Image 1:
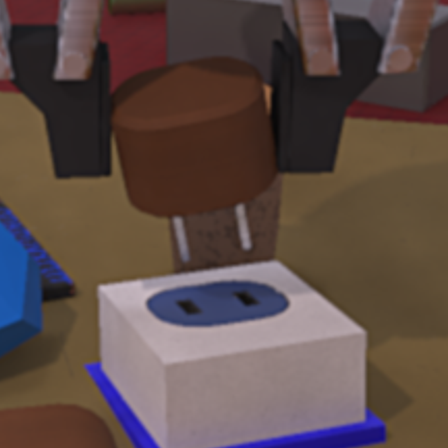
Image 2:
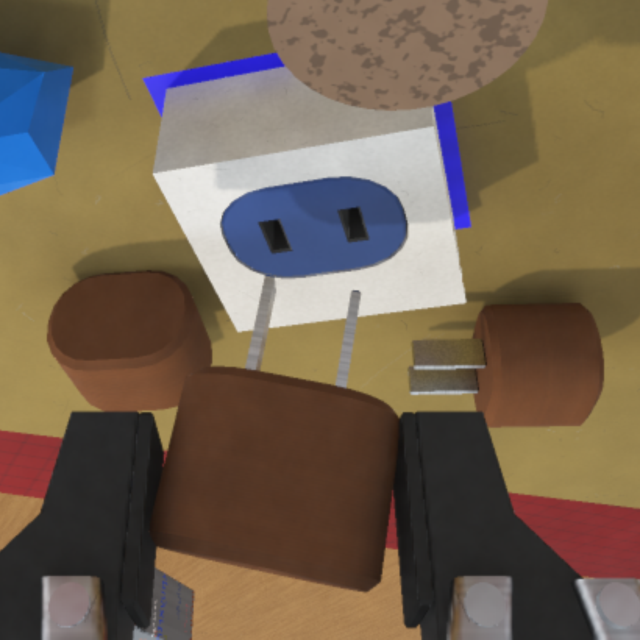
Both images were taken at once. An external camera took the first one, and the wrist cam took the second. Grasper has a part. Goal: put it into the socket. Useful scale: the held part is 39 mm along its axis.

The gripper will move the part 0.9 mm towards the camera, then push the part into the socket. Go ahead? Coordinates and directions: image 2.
Not yet. That move goes the wrong way. Tilt the part's rear end 10° right and 16° towards the camera, pivoting on its leading end. Turn it 15° counterclockwise, as seen from its rear end. Move the part 0.9 mm away from the camera. Then guide it straight in.
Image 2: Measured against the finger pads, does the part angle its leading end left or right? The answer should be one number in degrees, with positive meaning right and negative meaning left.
11
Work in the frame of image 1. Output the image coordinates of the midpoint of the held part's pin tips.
(215, 247)
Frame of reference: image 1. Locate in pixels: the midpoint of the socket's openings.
(217, 302)
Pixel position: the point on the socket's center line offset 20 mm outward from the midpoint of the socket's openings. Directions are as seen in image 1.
(216, 209)
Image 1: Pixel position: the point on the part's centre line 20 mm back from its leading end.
(199, 166)
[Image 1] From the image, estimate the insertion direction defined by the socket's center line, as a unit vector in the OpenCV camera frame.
[0.02, 0.97, 0.23]
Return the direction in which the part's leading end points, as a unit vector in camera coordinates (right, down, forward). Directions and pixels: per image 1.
[0.18, 0.85, 0.50]
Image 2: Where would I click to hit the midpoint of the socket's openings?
(314, 231)
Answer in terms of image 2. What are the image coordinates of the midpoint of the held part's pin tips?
(313, 288)
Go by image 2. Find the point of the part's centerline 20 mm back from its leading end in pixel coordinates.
(287, 424)
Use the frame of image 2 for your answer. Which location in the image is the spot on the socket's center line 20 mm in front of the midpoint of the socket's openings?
(315, 340)
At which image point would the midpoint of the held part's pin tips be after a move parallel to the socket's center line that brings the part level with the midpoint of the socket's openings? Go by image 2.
(312, 227)
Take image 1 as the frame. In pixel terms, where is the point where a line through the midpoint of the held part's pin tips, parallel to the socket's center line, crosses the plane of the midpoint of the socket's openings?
(215, 301)
